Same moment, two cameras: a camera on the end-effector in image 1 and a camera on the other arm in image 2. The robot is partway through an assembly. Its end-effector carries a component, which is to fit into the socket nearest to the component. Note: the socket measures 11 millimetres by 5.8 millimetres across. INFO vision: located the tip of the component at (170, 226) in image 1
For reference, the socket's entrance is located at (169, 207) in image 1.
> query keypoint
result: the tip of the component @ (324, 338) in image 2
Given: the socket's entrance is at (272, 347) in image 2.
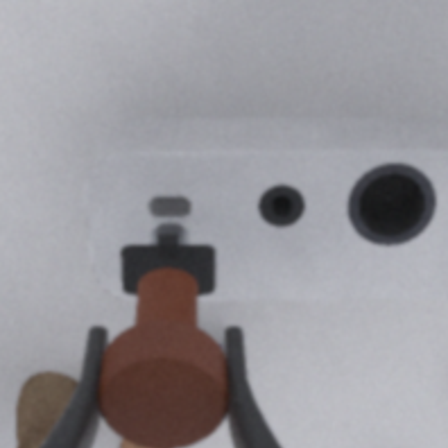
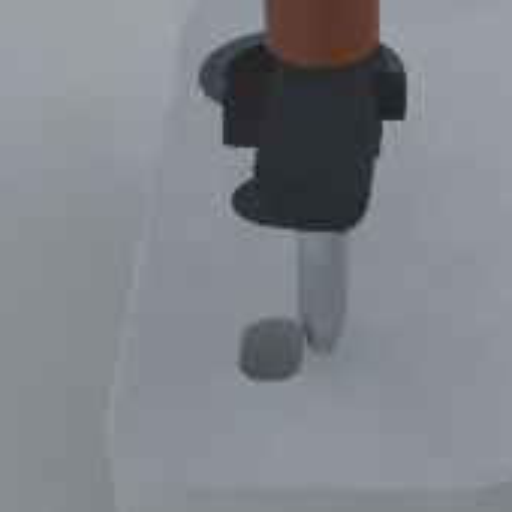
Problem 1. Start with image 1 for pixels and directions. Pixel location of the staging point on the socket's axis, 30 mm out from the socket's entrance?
(160, 264)
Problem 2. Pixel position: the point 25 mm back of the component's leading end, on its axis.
(168, 278)
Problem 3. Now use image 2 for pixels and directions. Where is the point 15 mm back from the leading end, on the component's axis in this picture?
(323, 189)
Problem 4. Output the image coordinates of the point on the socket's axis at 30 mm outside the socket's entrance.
(254, 43)
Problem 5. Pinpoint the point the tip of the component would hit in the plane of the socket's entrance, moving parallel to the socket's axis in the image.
(324, 348)
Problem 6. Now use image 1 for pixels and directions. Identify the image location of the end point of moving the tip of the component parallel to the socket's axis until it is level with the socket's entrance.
(170, 225)
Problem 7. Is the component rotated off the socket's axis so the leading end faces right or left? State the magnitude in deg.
3 degrees left
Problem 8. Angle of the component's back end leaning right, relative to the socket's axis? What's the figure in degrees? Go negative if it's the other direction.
3
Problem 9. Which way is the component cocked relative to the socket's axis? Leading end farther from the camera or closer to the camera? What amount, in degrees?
1 degree closer
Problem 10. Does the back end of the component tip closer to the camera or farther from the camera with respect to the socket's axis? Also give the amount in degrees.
1 degree farther
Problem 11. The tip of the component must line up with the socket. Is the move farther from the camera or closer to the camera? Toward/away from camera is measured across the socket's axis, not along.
closer
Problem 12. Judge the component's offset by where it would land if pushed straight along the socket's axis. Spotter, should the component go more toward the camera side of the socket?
Yes
